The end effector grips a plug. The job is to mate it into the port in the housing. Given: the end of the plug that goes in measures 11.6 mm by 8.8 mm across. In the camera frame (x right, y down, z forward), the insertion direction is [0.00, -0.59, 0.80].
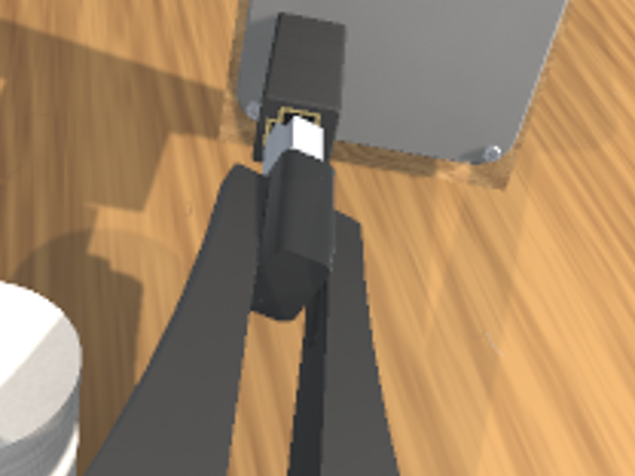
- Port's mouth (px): [295, 136]
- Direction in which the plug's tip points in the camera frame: [-0.04, -0.61, 0.79]
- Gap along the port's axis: 1.5 mm
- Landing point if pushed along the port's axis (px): [295, 136]
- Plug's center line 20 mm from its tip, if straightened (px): [287, 199]
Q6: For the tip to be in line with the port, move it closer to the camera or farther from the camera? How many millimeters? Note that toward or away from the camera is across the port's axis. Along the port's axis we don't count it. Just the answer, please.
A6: 0.0 mm
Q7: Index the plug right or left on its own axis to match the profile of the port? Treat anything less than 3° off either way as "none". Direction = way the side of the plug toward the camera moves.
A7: Left
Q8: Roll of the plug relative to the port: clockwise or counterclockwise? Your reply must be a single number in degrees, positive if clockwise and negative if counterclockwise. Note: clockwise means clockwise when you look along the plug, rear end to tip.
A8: +19.8
